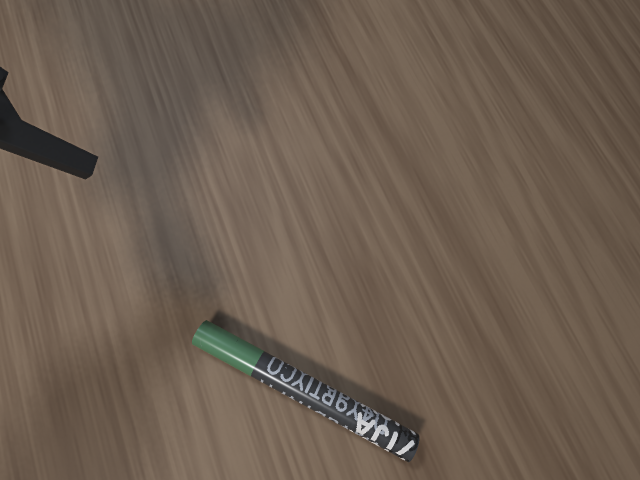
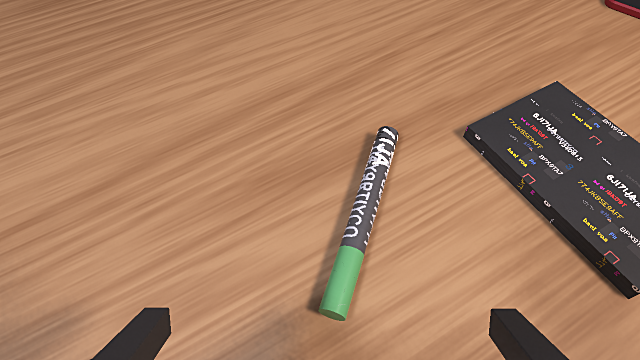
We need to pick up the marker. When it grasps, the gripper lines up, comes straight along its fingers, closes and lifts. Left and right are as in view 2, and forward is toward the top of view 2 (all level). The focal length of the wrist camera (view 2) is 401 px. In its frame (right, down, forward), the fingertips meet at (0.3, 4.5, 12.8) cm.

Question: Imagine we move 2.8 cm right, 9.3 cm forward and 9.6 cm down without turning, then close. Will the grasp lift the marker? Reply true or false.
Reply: true

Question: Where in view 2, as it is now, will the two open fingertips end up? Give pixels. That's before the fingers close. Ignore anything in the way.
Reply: (291, 212) and (449, 211)

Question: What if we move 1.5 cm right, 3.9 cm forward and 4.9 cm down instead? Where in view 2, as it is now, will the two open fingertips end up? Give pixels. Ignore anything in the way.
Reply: (252, 264) and (467, 264)

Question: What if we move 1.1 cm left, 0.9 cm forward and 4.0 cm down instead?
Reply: (180, 324) and (426, 325)

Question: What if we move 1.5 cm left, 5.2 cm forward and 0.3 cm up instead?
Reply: (156, 183) and (419, 182)

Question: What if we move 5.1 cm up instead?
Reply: (91, 258) and (571, 259)

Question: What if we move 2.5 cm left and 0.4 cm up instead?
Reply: (86, 317) and (412, 319)

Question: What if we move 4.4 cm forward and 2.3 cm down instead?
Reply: (208, 230) and (447, 230)
